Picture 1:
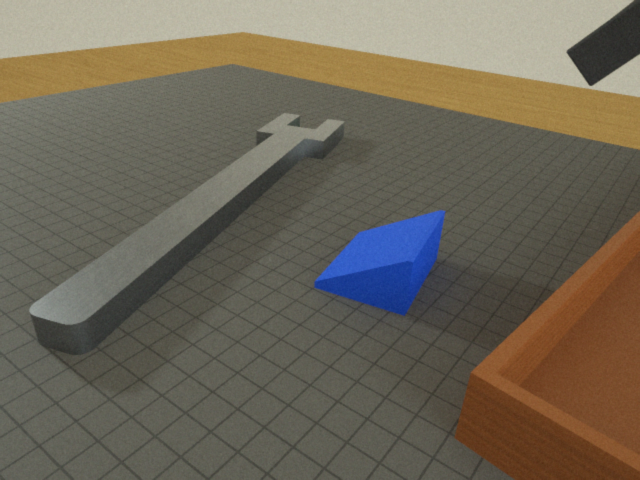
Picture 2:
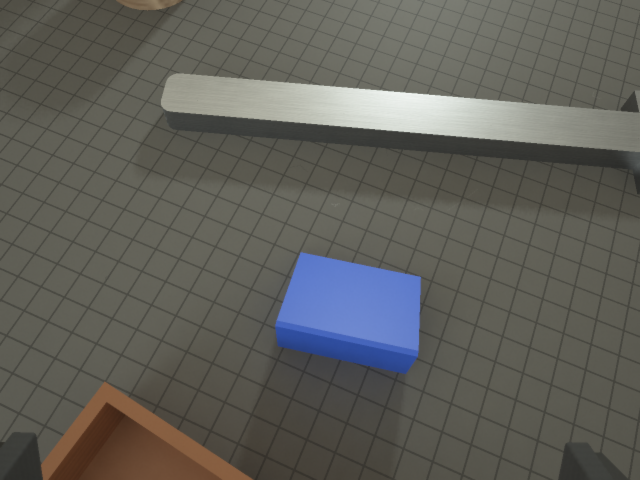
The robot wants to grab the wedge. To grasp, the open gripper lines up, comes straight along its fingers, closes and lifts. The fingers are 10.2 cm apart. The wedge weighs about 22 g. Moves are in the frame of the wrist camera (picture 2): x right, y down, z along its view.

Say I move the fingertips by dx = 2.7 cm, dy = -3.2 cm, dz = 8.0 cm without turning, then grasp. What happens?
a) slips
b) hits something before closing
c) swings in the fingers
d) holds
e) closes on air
e

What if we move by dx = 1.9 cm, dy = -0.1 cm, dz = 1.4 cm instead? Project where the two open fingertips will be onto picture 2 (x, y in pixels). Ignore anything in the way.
(159, 437) and (617, 445)

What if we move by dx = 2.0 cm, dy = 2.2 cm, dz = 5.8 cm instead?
(204, 462) and (543, 468)

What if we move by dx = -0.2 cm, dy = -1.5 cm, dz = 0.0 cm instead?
(34, 389) and (549, 399)

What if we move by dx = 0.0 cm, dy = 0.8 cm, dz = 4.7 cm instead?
(125, 427) and (487, 434)
